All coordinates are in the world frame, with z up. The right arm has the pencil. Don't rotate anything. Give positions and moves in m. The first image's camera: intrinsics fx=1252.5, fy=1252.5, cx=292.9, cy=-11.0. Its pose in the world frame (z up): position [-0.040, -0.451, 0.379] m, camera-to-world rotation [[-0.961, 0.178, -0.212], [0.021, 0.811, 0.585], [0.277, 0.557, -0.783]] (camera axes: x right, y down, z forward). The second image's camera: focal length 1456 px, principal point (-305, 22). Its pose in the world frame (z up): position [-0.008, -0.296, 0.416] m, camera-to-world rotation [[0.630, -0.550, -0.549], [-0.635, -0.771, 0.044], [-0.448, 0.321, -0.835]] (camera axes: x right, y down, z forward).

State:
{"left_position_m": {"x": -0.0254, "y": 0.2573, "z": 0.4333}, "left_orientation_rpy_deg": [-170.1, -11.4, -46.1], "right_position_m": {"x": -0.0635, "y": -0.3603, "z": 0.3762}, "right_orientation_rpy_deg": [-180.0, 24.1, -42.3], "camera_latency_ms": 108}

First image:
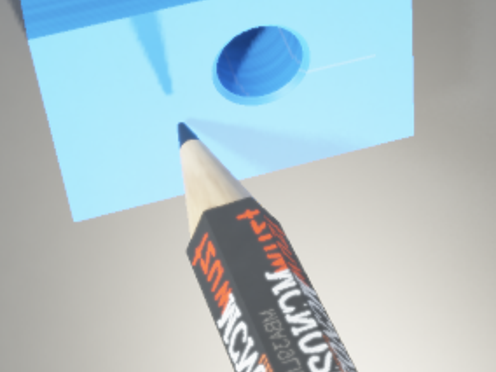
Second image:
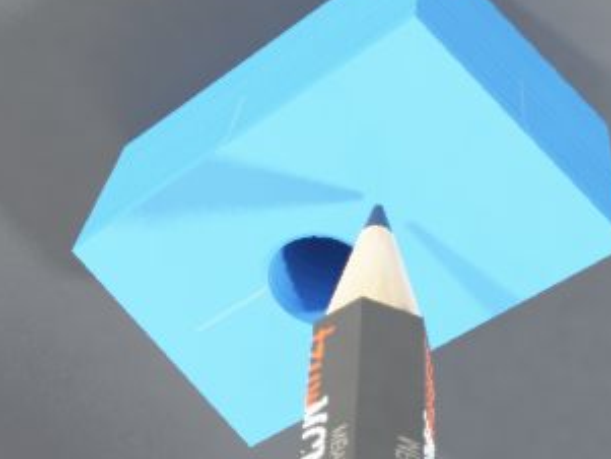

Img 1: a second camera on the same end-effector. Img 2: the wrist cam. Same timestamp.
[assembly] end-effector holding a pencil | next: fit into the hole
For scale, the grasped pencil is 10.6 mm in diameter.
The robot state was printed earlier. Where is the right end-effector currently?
{"x": -0.0635, "y": -0.3603, "z": 0.3762}
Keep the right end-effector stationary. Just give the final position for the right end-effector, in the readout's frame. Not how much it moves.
{"x": -0.0635, "y": -0.3603, "z": 0.3762}
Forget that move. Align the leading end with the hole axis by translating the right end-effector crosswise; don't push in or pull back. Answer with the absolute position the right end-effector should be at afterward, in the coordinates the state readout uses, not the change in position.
{"x": -0.0744, "y": -0.3654, "z": 0.3762}
